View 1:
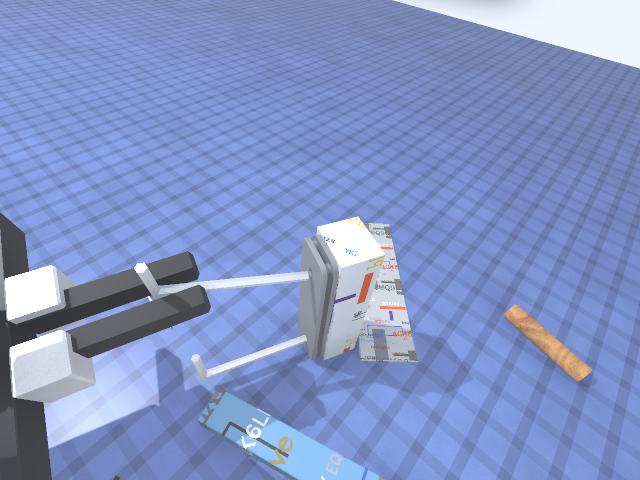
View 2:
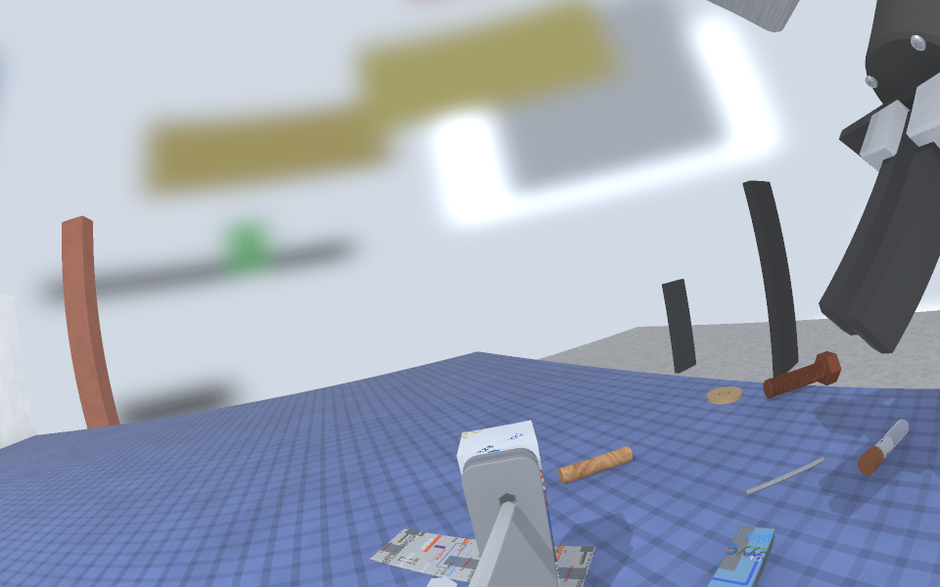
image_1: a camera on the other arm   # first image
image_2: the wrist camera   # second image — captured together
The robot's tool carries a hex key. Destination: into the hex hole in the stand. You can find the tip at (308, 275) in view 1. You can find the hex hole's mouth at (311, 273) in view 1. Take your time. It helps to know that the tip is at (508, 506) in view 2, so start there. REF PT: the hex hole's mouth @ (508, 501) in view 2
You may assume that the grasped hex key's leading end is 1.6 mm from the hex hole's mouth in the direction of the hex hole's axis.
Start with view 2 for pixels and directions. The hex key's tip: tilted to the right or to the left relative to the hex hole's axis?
right
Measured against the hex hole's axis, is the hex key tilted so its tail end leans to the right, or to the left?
left
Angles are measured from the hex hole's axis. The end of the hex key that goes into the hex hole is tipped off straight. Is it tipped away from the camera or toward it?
away
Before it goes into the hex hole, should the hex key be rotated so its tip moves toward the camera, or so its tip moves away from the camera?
It should be rotated so its tip moves toward the camera.
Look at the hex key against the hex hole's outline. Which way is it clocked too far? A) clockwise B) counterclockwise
A
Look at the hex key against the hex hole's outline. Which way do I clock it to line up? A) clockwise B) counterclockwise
B
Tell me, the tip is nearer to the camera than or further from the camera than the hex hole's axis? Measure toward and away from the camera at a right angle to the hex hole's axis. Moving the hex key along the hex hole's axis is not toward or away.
further
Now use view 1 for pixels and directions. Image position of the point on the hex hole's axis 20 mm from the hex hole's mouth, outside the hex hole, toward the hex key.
(276, 284)
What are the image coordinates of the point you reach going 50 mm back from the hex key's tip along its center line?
(212, 285)
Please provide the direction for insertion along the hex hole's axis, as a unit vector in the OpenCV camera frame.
[0.92, -0.25, 0.32]
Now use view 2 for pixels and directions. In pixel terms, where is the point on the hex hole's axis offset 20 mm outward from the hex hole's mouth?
(509, 532)
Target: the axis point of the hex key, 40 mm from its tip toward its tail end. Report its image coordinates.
(483, 574)
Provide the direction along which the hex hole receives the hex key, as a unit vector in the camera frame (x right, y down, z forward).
[0.07, 0.00, 1.00]
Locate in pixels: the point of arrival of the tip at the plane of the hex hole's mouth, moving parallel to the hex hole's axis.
(508, 504)
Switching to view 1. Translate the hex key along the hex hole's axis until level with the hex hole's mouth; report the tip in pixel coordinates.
(311, 274)
